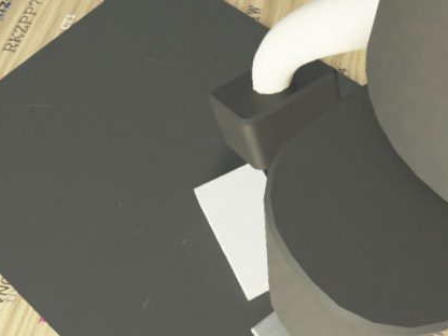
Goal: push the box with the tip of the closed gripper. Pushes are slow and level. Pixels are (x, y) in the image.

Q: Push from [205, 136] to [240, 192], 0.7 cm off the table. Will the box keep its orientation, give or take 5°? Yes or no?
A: Yes
